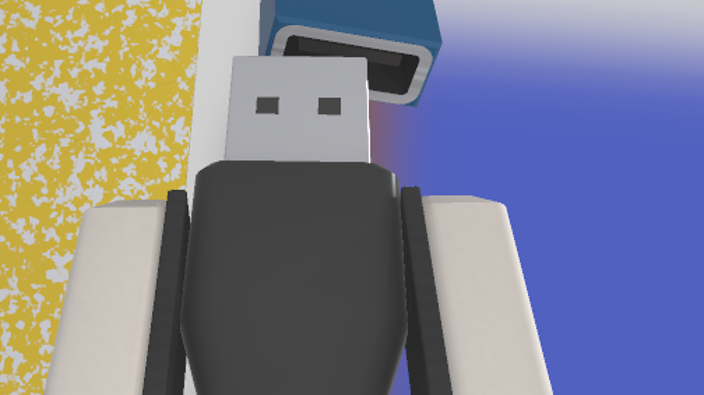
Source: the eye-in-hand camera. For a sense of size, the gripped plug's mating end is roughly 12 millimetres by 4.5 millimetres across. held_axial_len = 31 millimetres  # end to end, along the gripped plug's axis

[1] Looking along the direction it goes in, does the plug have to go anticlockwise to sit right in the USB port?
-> No

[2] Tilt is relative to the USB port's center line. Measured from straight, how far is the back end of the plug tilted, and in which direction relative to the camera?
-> 11°, away from the camera

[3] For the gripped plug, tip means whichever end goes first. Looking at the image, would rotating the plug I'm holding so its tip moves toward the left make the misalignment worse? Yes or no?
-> No

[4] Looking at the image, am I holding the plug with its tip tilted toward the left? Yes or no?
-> No

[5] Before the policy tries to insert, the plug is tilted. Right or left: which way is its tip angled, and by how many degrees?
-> Right, 3 degrees

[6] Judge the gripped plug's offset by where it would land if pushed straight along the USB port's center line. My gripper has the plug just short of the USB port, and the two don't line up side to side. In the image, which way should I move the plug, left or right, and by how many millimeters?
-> Right, 4.5 mm

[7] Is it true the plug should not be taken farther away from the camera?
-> No
